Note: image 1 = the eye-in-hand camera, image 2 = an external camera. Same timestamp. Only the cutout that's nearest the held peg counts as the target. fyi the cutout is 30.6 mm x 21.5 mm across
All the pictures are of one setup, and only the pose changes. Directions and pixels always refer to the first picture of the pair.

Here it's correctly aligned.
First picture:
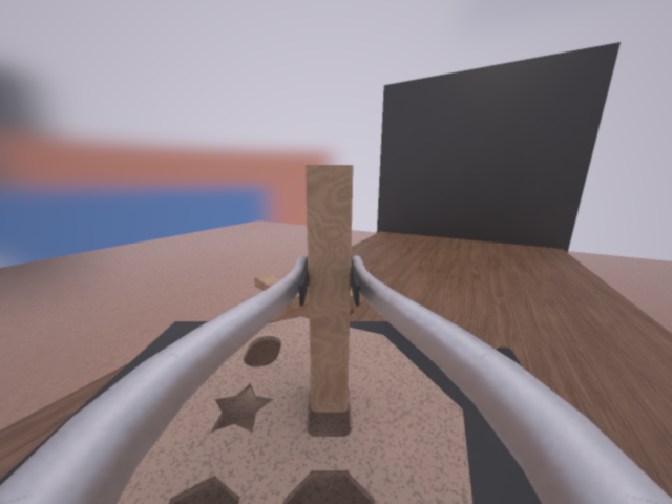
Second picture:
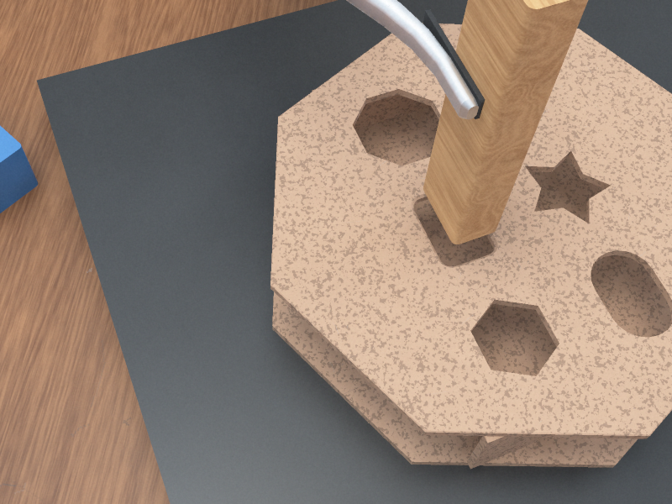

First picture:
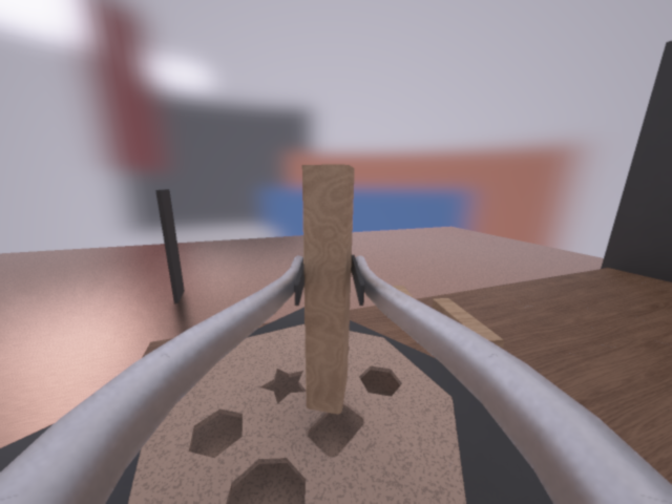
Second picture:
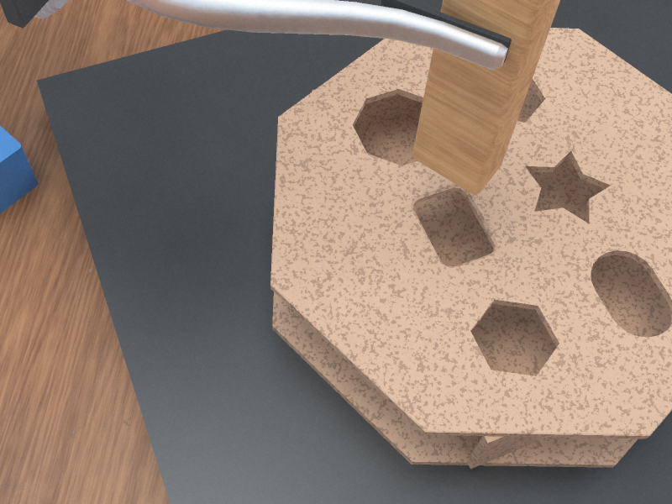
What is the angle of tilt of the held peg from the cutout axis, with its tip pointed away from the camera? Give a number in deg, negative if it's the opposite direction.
0

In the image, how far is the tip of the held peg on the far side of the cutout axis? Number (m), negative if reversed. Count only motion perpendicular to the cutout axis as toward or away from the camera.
-0.0065

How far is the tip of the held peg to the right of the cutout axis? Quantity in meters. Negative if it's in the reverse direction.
-0.0047

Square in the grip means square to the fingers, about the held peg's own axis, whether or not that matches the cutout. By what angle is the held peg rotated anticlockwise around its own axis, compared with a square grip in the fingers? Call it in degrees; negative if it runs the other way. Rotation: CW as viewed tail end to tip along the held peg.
-11

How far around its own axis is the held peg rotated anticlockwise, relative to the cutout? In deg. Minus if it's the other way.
32

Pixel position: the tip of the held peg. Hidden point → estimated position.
[328, 389]

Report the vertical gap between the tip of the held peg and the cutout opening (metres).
0.0313 m
